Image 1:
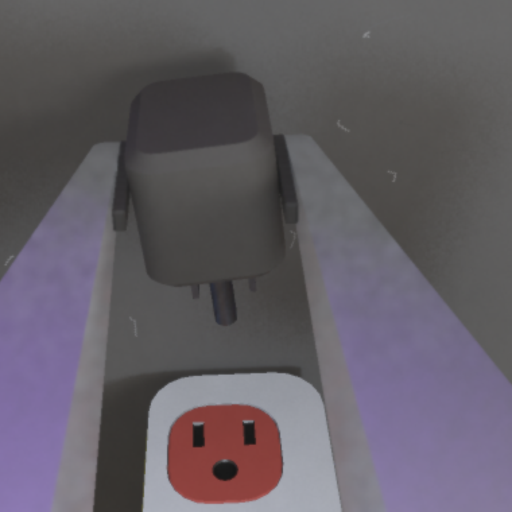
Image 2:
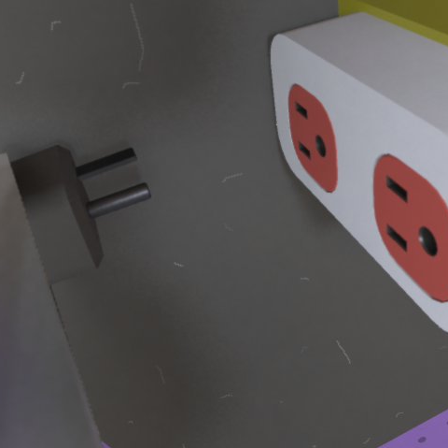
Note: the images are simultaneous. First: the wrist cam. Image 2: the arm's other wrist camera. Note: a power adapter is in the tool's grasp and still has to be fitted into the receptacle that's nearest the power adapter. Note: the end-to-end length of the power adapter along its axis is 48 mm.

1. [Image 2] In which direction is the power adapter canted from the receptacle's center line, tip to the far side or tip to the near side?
Near side
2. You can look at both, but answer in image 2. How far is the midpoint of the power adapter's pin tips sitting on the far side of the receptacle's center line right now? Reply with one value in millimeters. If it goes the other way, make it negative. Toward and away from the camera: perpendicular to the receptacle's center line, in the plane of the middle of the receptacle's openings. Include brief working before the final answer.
Image 2: tip at (144, 180), receptacle at (310, 137)
Image 1: tip at (225, 302), receptacle at (224, 450)
Let g be the gap along the axis, d the offset away from image 2's camera, and s the offset downward in image 2
s ≈ -0.6 mm
In image 2 it looks 43.7 mm out along the axis: 0.94 g + 0.33 d = 43.7
In image 1 it looks 1.3 mm across the axis (right is positive): -0.5 d - 0.87 s = 1.3
Solving: g = 47.0 mm, d = -1.6 mm
Final answer: -1.6
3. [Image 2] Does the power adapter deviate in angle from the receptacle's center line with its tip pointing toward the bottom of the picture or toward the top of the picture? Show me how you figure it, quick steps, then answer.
Tip at (144, 180)
30 mm back along its center line: (45, 215)
If it were straight, that would be at (41, 208)
The difference has a component of 8.2 px toward the bottom of the picture
At about 3.51 px/mm, that's 8.2 / 3.51 = 2.3 mm
Its tail end leans asin(2.3 / 30) = 4° that way, so its tip points toward the top of the picture
Final answer: Up
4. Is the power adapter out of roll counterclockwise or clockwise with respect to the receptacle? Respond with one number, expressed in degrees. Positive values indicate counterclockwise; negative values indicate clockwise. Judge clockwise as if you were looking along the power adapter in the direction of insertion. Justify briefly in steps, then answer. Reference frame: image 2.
Across its tip, its midline runs from (137, 158) to (152, 200)
Matched to the receptacle, that would run from (137, 158) to (151, 200)
So it's rolled about 1° counterclockwise
Final answer: 1
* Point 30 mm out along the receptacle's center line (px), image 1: (221, 357)
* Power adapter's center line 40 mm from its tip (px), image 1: (201, 144)
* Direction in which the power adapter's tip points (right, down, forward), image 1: [0.12, 0.88, 0.45]
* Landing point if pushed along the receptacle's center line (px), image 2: (312, 134)
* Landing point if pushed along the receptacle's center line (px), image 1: (229, 453)
